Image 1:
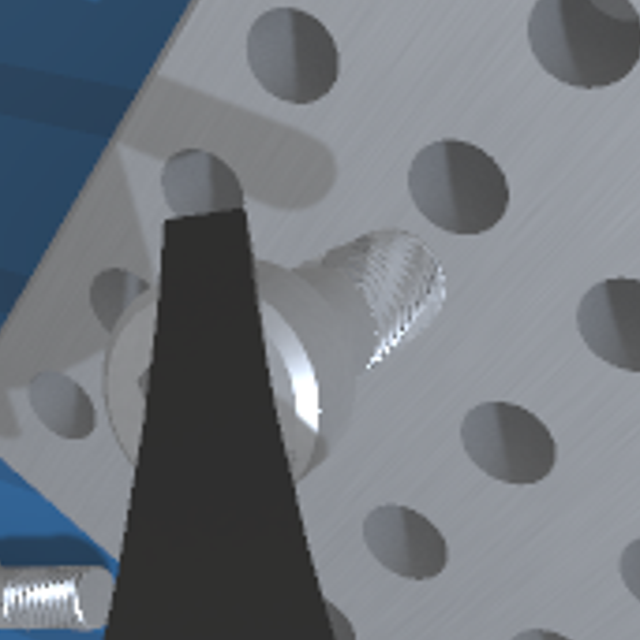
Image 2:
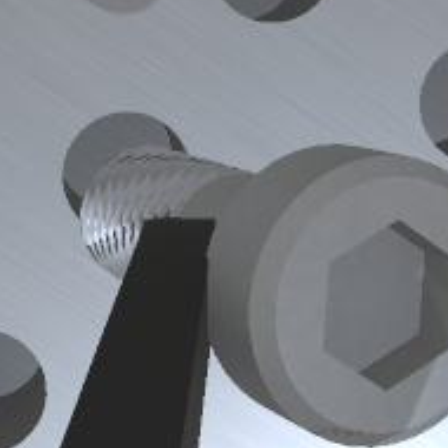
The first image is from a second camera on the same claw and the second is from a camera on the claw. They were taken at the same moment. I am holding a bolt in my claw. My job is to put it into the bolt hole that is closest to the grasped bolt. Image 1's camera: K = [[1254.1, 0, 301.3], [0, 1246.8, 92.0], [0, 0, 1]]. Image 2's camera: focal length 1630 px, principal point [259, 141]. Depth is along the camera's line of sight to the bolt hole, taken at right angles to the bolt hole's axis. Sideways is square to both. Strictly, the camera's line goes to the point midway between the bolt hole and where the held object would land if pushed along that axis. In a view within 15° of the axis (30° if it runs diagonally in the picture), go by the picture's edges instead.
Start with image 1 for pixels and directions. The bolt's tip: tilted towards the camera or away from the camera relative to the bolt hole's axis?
away

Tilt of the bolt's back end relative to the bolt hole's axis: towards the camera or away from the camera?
towards

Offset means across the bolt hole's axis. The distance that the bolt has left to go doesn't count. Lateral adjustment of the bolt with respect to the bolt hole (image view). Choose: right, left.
Left

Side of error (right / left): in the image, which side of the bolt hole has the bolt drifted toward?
Right

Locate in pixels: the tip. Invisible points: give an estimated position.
[393, 281]

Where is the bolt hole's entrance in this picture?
[457, 187]

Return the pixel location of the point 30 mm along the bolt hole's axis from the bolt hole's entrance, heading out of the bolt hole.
[362, 312]

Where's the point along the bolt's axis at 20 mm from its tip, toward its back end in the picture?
[319, 327]

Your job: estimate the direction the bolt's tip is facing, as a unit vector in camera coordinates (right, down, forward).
[0.41, -0.07, 0.91]

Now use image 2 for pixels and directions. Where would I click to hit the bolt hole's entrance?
[127, 175]

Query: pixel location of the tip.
[142, 213]

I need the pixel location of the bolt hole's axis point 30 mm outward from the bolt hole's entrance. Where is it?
[148, 215]

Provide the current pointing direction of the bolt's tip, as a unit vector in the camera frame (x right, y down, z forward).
[-0.43, -0.09, 0.90]

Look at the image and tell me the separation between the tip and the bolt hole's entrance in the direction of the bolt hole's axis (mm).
23

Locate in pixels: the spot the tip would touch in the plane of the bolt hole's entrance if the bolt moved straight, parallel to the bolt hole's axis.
[126, 183]

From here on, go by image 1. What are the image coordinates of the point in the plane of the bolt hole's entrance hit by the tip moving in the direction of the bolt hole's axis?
[463, 189]

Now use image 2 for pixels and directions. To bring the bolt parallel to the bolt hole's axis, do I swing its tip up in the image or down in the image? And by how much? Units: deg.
1° down
